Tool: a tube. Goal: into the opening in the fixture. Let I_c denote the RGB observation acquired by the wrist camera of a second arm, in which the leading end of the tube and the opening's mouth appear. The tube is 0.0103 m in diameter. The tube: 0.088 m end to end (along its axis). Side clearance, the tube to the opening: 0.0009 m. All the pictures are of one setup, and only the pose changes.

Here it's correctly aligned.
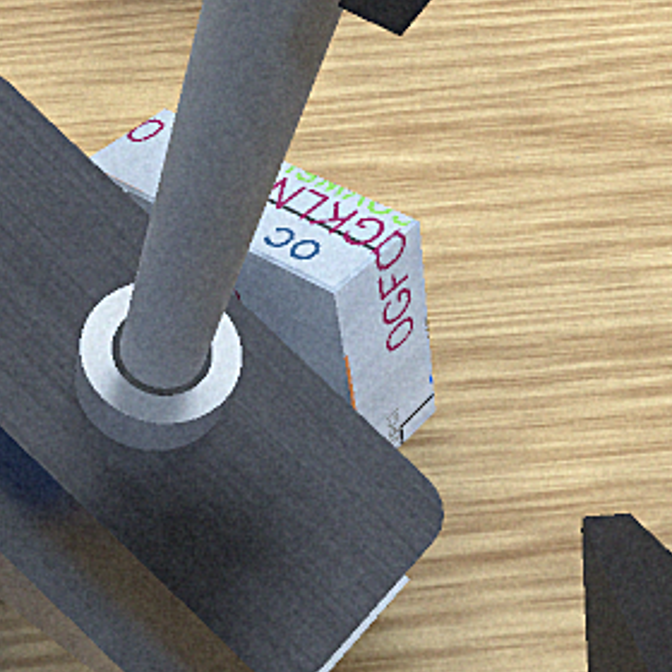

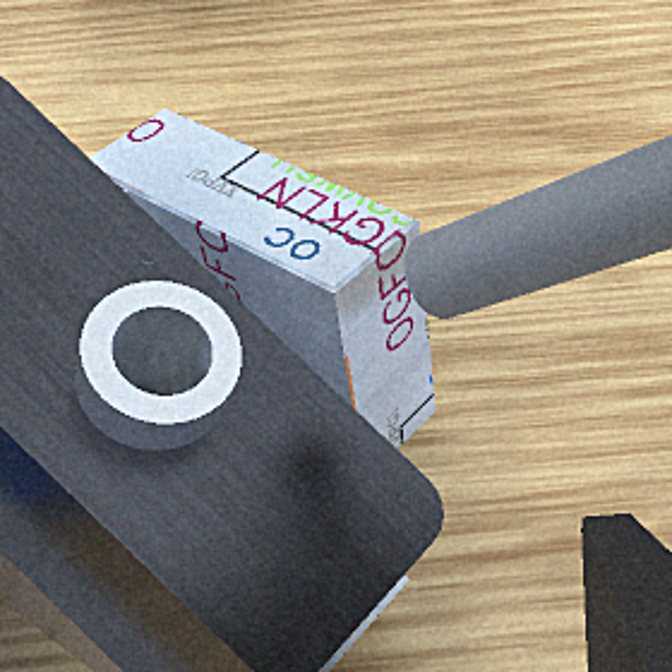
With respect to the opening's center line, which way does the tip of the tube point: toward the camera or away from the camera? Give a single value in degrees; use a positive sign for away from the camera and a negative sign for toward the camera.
0
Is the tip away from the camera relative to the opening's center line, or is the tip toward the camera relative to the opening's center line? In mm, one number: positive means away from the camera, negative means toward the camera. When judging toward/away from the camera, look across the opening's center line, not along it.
+13.4
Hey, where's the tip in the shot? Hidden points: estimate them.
(437, 275)
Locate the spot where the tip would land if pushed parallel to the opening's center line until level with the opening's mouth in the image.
(382, 355)

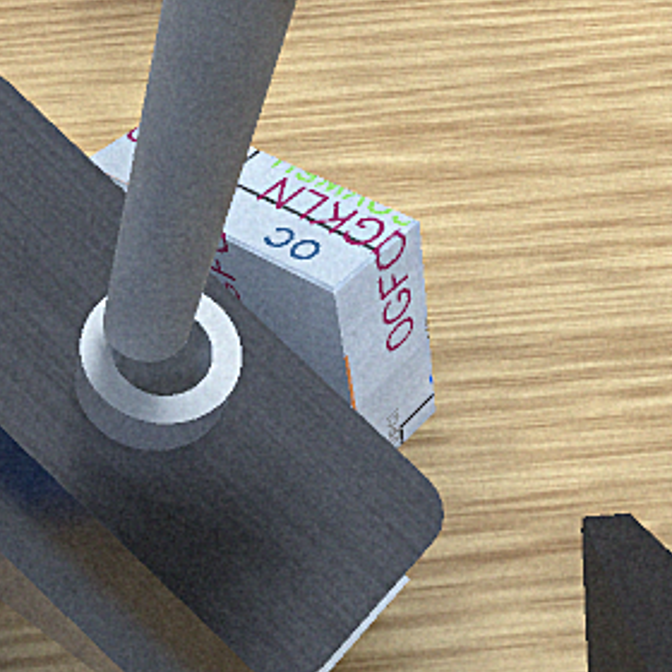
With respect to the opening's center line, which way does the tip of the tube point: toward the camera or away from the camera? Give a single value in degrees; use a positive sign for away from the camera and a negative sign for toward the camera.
-2
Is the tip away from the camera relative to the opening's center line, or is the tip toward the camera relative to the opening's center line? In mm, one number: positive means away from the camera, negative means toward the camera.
+1.9
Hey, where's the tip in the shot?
(146, 324)
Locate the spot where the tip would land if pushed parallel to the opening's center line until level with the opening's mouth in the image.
(145, 330)

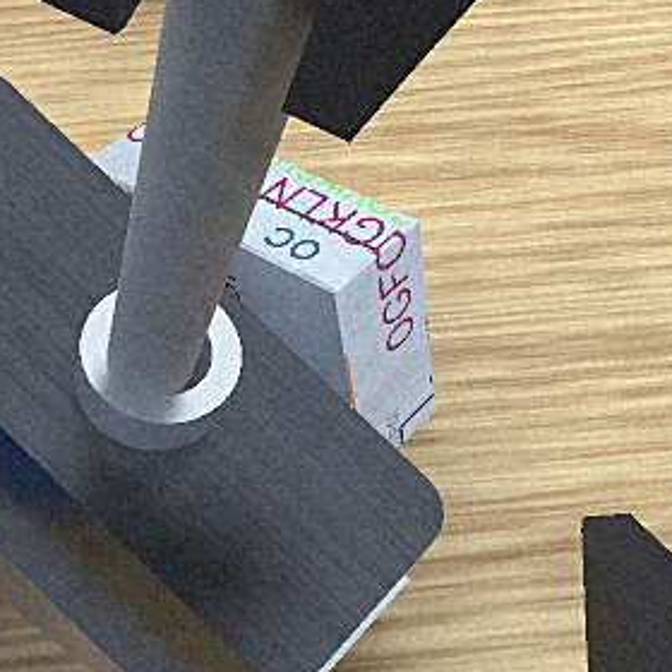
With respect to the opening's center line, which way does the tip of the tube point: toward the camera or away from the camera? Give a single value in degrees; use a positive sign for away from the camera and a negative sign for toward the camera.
+6
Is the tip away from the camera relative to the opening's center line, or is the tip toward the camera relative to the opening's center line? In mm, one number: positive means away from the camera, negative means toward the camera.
-2.1
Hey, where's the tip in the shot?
(150, 358)
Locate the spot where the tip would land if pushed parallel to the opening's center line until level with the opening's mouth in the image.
(149, 362)

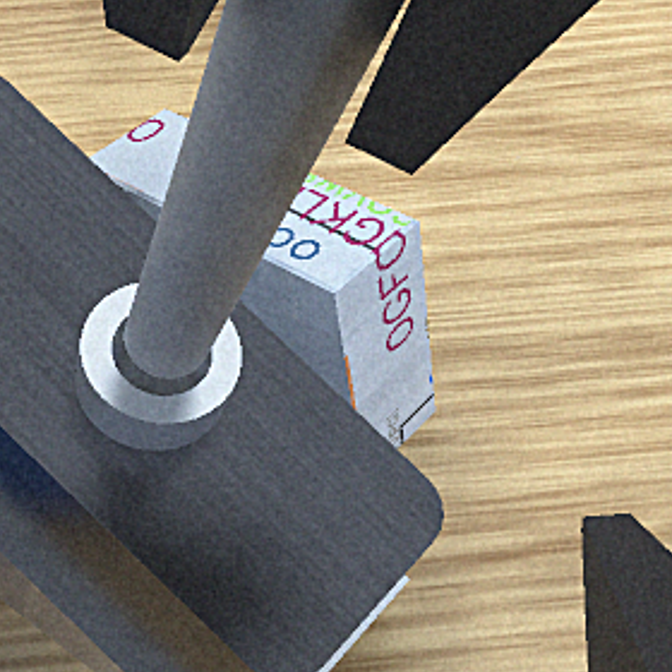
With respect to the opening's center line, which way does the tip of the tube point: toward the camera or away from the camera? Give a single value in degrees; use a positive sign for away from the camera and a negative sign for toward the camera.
+9
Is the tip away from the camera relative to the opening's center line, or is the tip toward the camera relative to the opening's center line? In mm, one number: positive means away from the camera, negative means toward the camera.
+0.6
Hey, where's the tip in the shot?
(167, 337)
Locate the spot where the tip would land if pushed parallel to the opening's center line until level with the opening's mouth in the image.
(165, 346)
